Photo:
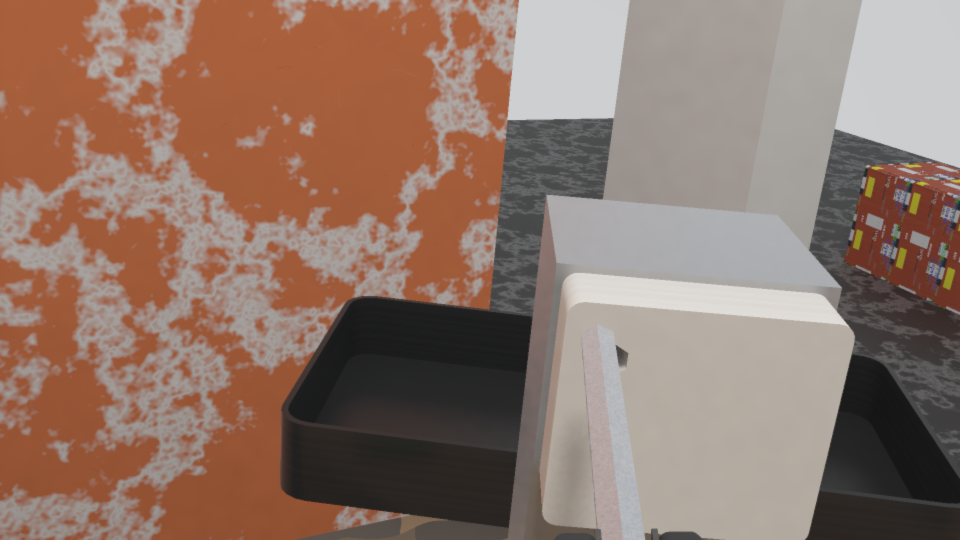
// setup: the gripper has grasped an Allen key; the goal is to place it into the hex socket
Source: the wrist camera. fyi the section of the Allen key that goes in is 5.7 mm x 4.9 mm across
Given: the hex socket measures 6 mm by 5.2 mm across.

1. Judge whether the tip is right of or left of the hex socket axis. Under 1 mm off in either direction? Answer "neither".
left
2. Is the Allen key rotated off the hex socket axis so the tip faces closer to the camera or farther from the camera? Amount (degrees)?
closer, 1 degree
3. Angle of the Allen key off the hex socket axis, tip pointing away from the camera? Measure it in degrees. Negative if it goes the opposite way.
-1
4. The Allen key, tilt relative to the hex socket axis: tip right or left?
right
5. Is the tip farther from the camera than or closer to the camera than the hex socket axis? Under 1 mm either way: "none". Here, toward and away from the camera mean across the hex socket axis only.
closer
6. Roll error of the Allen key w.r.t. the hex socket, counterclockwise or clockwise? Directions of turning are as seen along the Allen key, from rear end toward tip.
counterclockwise
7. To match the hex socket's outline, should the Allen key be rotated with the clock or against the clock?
with
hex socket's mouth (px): (611, 359)
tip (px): (597, 339)
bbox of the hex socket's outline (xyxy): [595, 344, 628, 375]
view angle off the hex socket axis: 26 degrees
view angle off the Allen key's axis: 27 degrees
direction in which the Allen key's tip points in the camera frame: [0.05, -0.38, 0.92]
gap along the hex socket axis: 8.8 mm
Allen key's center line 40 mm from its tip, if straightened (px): (628, 481)
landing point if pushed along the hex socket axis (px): (592, 317)
